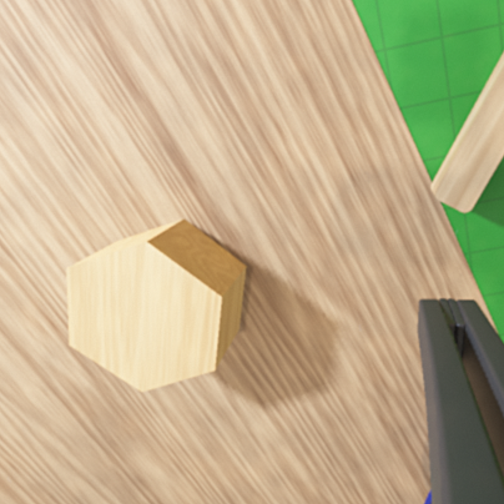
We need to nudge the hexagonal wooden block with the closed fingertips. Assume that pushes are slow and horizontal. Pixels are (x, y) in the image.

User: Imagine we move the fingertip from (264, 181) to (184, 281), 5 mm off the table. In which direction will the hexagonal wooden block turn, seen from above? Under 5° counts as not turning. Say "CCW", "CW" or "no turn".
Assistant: no turn
